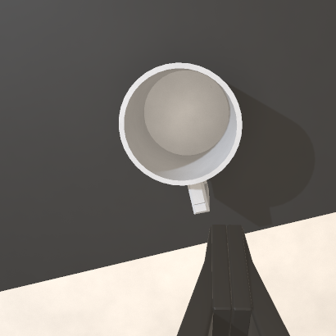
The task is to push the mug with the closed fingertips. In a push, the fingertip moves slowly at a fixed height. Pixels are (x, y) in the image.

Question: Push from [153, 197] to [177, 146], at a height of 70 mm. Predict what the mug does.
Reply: It slides along with almost no turn.
